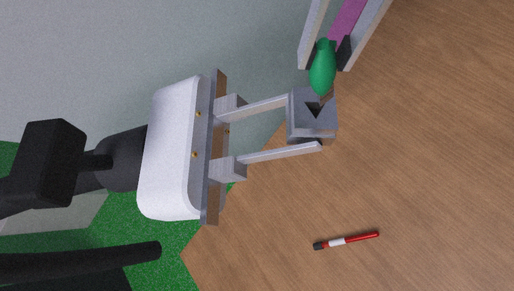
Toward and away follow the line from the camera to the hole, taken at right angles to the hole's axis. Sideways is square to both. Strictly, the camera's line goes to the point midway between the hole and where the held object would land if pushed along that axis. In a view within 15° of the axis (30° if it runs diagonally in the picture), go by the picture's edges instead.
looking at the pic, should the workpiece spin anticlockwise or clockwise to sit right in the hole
anticlockwise
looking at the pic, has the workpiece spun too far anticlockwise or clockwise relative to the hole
clockwise
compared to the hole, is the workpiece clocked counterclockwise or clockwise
clockwise
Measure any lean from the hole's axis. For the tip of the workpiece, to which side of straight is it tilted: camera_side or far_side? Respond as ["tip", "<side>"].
["tip", "camera_side"]
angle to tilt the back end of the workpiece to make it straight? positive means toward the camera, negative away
+4.5°
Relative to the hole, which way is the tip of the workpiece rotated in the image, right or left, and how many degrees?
Right, 18.3 degrees
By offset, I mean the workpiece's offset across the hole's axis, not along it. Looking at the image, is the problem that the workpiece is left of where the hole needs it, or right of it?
It's right of it.
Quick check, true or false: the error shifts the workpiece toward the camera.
True
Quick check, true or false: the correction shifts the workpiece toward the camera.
False
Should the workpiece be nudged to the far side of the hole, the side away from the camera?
Yes
